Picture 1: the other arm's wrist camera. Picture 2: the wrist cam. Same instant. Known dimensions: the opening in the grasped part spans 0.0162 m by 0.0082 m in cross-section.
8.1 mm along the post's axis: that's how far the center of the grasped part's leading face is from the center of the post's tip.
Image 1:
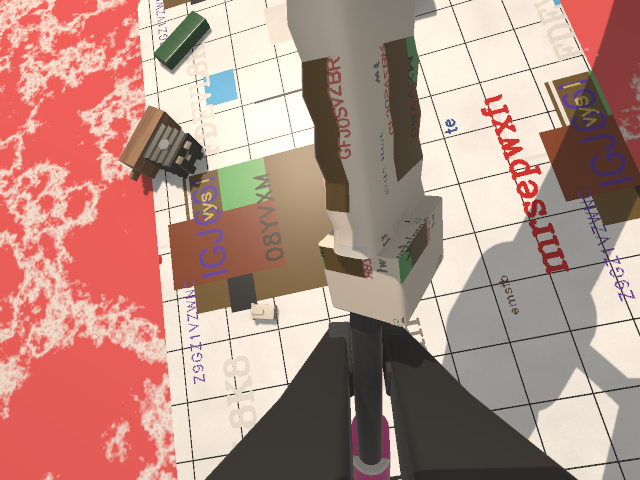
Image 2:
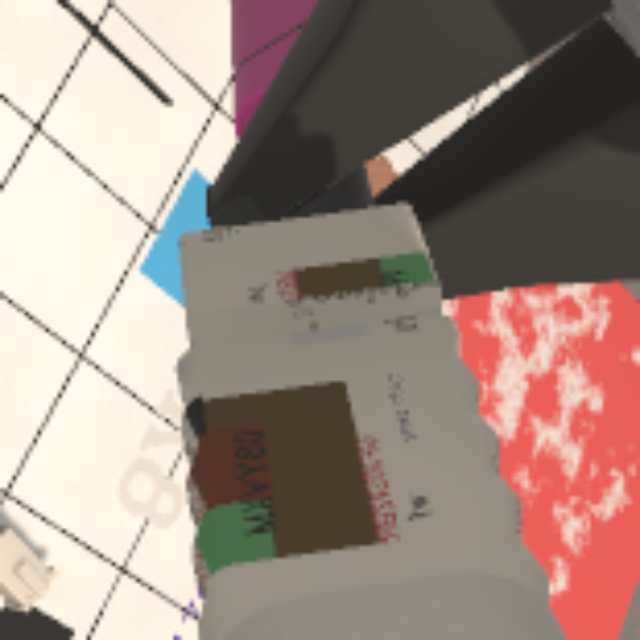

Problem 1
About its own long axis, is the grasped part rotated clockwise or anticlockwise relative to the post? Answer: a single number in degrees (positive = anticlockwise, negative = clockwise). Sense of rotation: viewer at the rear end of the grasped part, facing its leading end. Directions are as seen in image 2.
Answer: -26
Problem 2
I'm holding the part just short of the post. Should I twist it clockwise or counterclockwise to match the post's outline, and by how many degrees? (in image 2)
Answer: Counterclockwise, 26 degrees.
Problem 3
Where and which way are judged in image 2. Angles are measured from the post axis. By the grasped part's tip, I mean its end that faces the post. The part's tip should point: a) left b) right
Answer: b
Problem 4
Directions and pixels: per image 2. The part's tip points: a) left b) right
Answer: a
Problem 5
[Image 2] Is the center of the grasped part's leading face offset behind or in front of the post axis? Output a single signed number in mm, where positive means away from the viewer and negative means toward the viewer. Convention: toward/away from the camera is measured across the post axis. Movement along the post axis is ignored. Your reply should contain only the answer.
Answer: -5
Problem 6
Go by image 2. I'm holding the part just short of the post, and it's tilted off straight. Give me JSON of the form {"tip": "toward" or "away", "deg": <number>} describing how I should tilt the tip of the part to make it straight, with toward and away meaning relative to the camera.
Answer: {"tip": "away", "deg": 5}
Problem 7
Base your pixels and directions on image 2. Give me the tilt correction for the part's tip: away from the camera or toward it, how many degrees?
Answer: Away from the camera, 5°
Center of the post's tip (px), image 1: (365,309)
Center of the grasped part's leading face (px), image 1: (390,281)
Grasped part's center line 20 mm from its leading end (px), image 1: (380,194)
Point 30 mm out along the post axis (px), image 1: (361,184)
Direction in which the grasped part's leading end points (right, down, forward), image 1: [0.19, 0.85, 0.48]
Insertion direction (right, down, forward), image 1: [0.09, 0.87, 0.49]
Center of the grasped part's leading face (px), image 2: (301,282)
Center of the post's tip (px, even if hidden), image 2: (323,283)
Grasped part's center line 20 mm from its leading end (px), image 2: (326,398)
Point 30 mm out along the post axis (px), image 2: (344,437)
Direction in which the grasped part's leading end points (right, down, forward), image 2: [-0.11, -0.63, 0.77]
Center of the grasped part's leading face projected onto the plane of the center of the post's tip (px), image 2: (297,246)
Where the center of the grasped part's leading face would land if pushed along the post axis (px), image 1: (390,310)
